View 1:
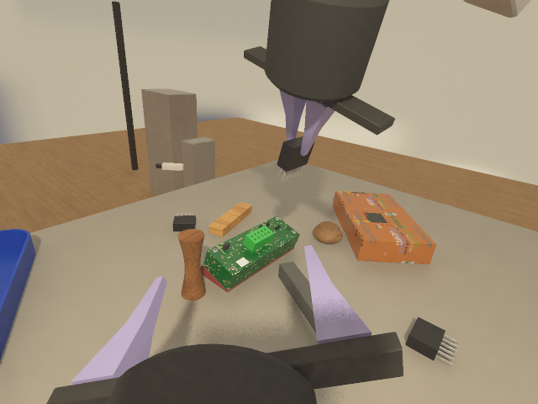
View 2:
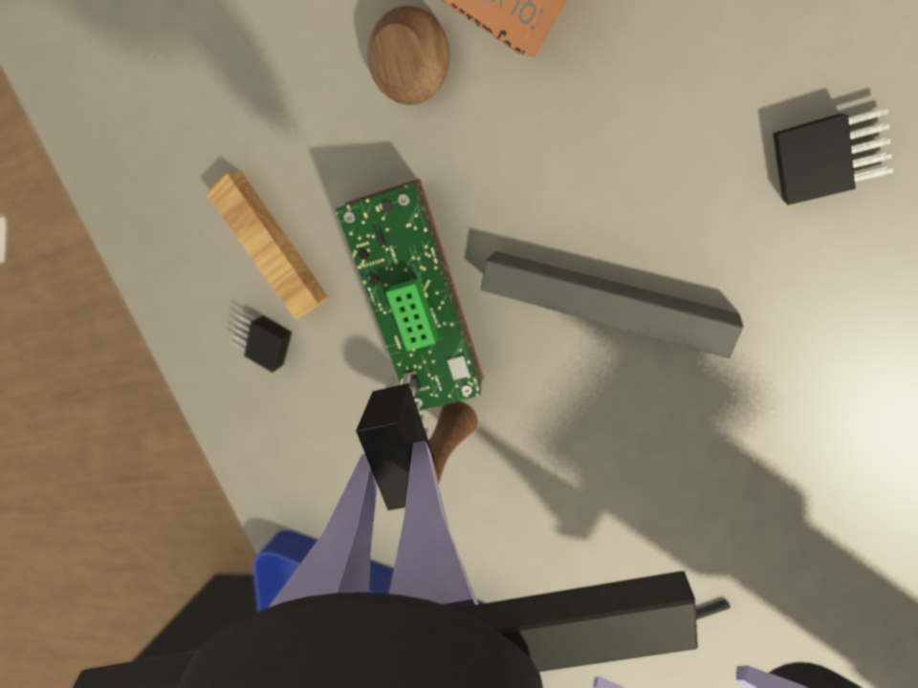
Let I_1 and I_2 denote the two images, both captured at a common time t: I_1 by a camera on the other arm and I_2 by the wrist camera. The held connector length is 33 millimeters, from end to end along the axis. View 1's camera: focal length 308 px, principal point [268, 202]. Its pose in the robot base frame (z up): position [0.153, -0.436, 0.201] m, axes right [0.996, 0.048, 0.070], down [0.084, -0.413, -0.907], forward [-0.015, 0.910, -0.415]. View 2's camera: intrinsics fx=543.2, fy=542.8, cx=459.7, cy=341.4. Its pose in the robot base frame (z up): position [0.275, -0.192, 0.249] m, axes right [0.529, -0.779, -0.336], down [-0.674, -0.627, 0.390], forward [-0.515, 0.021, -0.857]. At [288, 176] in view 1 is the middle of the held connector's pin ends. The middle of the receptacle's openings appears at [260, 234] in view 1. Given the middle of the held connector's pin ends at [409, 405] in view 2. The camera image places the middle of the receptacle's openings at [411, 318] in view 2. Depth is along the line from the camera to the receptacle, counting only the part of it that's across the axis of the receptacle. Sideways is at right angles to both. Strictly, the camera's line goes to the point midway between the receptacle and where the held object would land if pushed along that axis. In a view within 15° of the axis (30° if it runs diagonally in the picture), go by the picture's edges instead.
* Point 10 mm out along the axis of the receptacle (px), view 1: [263, 227]
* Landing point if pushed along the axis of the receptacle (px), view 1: [262, 243]
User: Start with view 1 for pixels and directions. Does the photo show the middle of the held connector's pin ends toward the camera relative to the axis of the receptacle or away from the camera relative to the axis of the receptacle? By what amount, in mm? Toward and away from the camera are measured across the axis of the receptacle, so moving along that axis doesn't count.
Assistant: Toward, 11.7 mm
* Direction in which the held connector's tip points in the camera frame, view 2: [0.06, -0.40, 0.92]
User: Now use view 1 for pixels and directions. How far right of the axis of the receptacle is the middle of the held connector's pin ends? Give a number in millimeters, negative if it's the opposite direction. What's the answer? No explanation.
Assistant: 5.2
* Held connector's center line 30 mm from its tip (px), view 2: [394, 461]
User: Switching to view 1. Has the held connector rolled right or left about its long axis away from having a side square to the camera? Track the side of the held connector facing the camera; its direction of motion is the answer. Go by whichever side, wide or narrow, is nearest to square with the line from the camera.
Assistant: Left
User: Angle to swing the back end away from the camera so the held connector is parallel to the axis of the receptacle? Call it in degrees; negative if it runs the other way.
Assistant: 3
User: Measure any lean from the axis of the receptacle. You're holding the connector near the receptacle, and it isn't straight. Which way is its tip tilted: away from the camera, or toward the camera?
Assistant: away
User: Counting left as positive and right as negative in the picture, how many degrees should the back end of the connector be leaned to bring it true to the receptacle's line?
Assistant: -2°
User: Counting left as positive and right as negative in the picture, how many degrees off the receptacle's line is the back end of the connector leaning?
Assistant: 2°
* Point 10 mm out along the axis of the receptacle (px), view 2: [407, 324]
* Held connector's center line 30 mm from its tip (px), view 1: [298, 145]
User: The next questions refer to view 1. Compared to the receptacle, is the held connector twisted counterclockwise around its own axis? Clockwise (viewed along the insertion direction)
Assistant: No
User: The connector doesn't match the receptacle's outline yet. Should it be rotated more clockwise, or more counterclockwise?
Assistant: It should be rotated more counterclockwise.
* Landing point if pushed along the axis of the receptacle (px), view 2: [437, 327]
